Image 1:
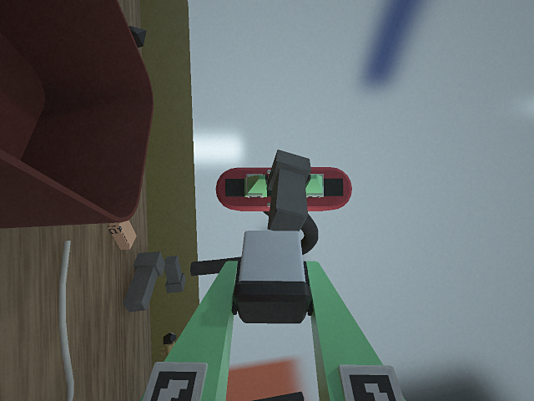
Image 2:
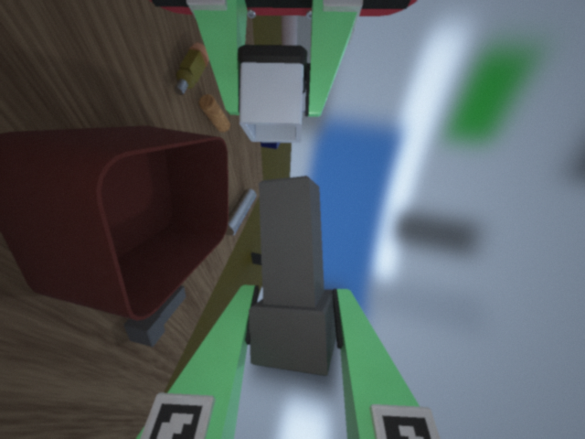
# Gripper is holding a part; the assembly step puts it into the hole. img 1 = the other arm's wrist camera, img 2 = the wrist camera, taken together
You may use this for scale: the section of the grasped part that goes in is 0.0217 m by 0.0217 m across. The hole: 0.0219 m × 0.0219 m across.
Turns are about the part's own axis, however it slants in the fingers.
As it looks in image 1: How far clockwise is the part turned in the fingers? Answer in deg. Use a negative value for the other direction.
16

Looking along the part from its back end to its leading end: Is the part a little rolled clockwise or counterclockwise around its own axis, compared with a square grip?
counterclockwise
